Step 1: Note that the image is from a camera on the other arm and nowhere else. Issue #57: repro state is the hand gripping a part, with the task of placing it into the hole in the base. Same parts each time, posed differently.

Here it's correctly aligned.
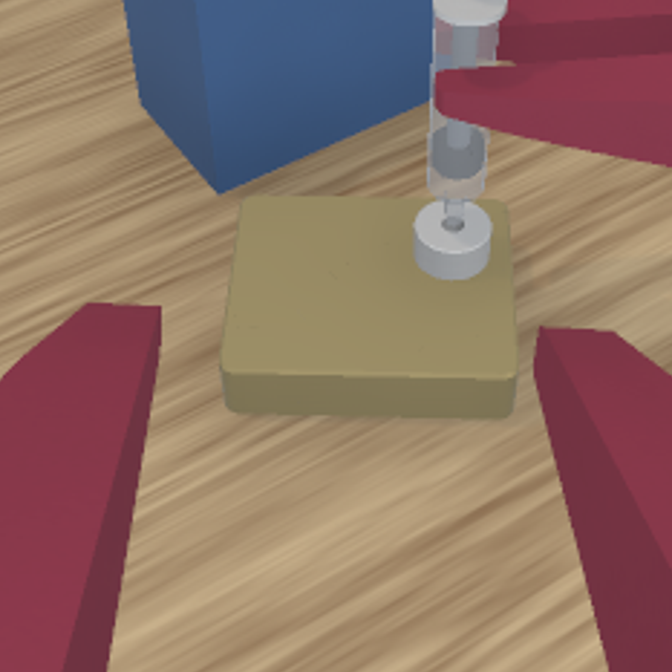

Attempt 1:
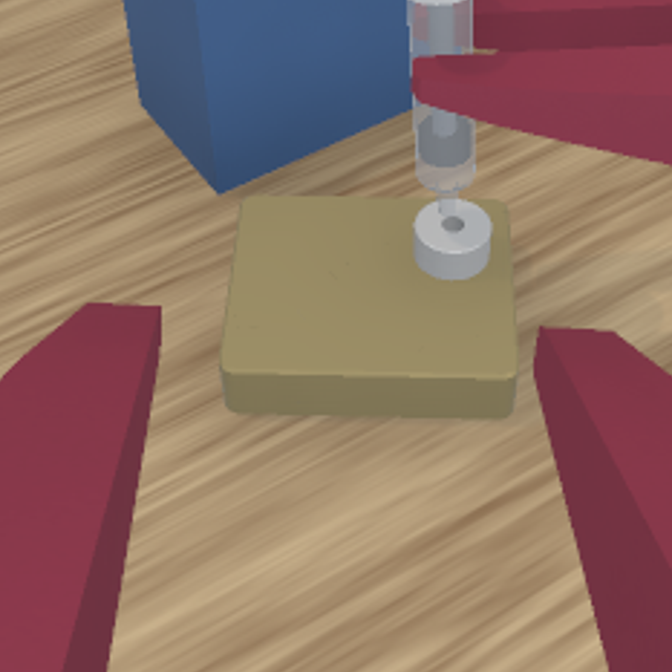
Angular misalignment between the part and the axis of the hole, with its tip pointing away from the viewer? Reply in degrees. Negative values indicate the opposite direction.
-2

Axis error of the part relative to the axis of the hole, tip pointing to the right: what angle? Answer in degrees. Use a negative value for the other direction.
4

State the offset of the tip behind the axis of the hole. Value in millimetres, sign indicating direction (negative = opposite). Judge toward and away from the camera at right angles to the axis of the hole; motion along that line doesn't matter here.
-0.9

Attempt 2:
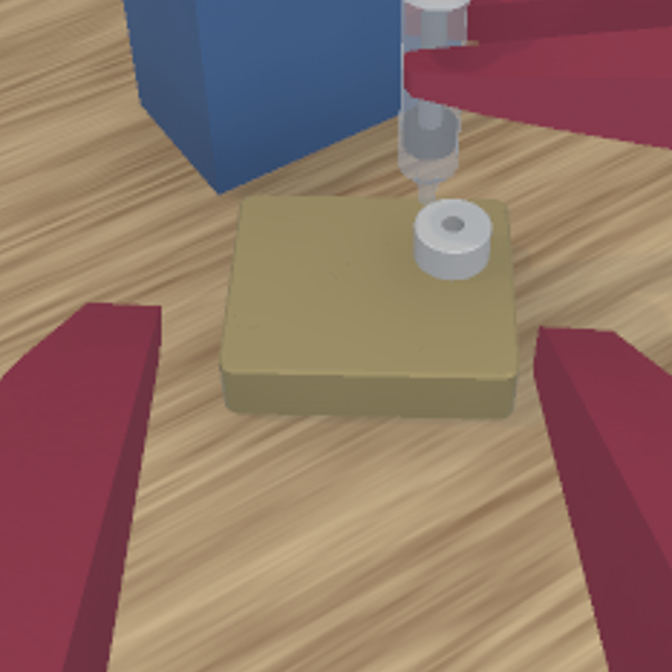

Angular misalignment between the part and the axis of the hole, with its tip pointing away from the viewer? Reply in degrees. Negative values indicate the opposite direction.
2

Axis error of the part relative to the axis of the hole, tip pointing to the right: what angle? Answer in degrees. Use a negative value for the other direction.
0

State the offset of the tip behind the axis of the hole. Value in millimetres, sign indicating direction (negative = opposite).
1.8

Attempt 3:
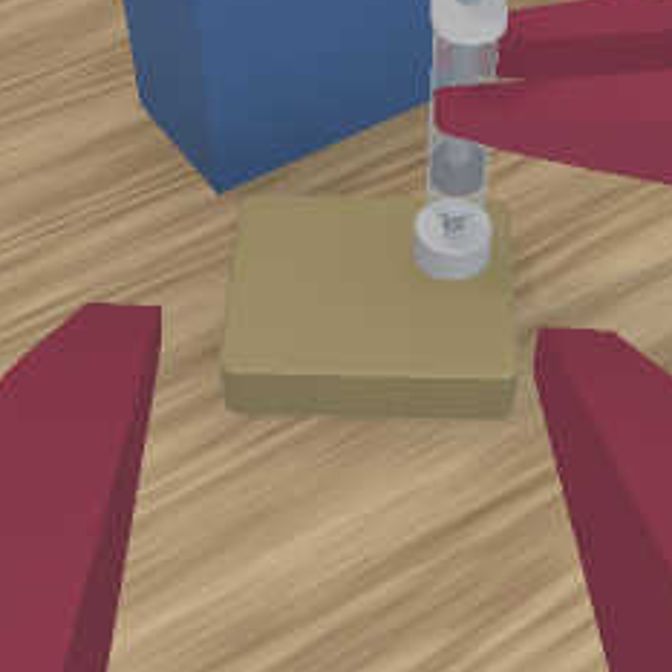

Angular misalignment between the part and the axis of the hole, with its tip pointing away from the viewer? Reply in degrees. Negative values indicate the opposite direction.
0

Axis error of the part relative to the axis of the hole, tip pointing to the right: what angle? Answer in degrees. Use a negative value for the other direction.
0

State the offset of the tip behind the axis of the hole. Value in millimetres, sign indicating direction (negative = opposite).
-4.2

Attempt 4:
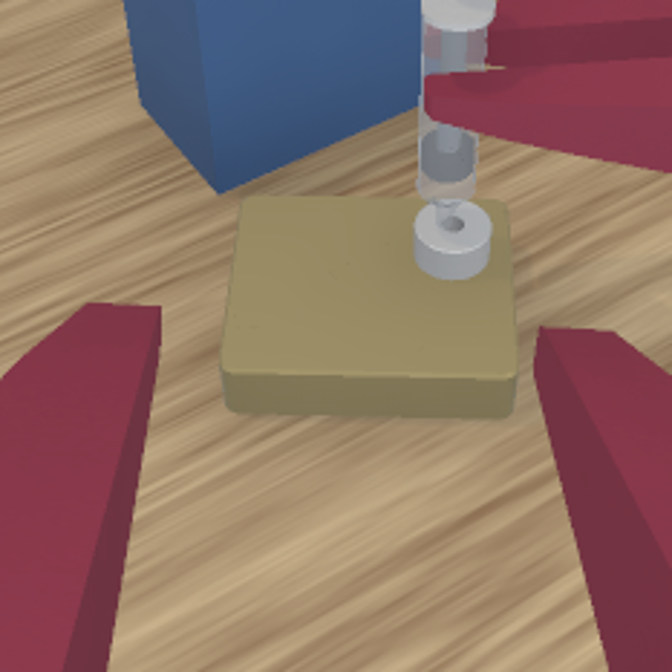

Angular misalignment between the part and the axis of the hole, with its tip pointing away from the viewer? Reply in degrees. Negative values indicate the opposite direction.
0

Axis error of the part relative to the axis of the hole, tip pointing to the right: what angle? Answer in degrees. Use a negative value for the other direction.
0

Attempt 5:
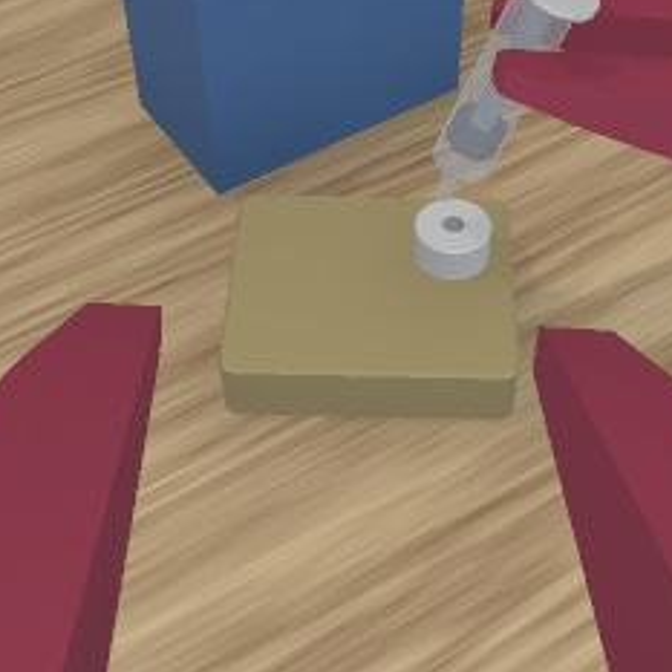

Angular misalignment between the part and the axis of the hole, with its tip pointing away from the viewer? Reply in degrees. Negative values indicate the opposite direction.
1

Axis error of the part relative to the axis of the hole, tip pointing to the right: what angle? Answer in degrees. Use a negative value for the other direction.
-18

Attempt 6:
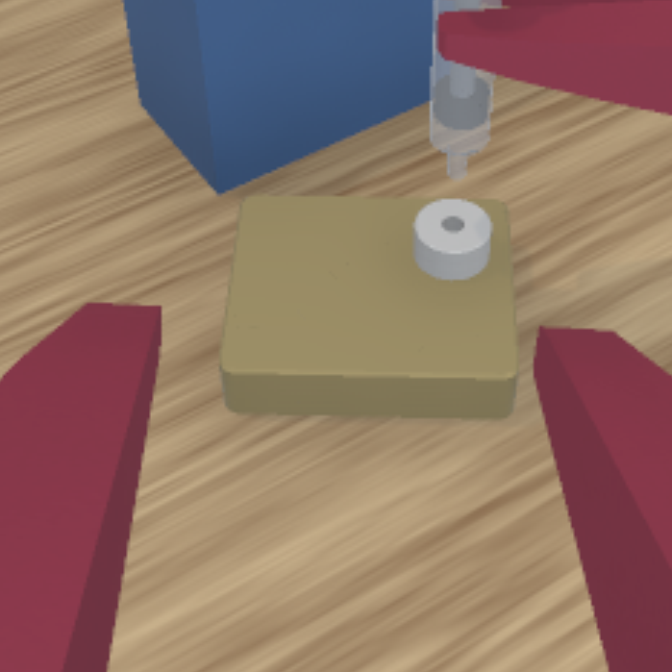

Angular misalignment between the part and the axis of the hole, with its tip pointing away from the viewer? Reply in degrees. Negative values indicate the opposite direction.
0

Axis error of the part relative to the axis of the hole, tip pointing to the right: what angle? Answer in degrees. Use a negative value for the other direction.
0

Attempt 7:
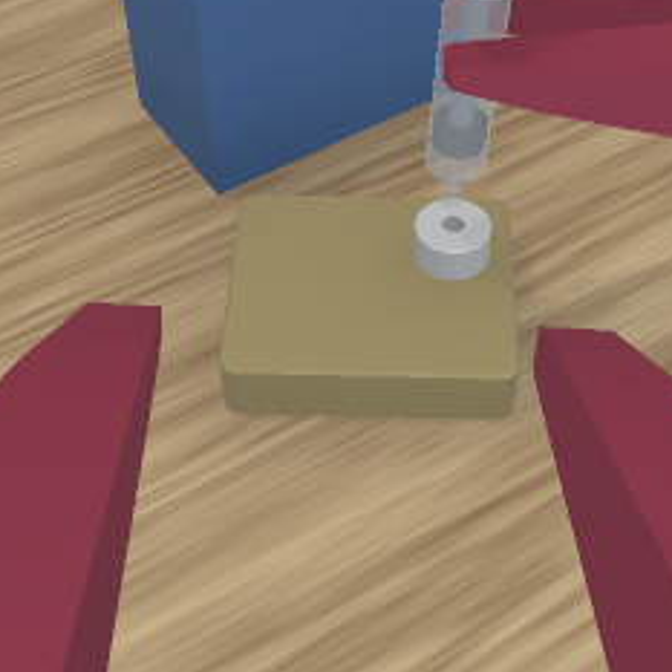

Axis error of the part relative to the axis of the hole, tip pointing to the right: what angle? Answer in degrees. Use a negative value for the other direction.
-3

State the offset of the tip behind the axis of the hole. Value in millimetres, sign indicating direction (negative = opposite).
-2.9
